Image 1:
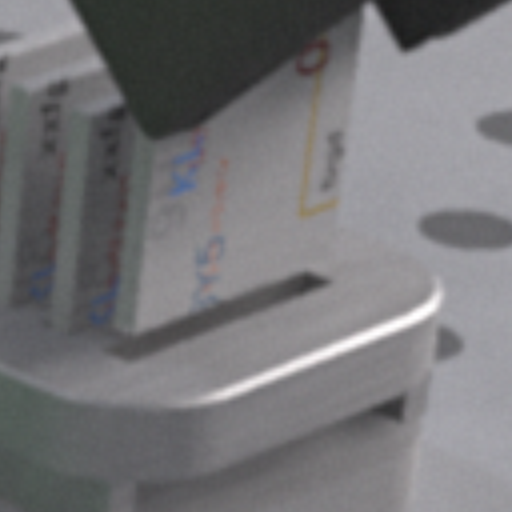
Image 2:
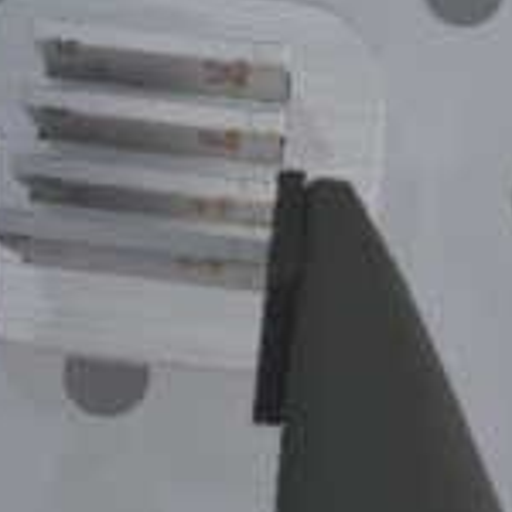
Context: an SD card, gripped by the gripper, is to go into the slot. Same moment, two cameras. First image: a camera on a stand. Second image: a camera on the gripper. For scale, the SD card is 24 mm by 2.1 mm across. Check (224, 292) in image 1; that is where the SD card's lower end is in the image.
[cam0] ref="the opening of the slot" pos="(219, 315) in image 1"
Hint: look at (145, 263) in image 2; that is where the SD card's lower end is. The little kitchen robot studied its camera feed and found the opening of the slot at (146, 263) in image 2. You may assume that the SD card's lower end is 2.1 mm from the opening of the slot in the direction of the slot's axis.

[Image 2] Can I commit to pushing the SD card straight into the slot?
Yes. It's lined up and straight, so slide it straight in.
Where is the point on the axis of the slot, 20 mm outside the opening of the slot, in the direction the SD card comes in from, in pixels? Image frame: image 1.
(246, 90)
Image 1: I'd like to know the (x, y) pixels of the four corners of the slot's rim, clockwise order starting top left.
(100, 349), (305, 270), (335, 282), (129, 363)
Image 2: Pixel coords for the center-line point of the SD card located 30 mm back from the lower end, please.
(125, 239)
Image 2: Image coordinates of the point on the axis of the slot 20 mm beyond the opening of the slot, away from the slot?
(134, 247)
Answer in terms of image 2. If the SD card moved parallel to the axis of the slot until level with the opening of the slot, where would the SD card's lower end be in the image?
(146, 265)
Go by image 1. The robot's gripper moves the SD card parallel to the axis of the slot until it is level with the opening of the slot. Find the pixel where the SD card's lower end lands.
(221, 316)
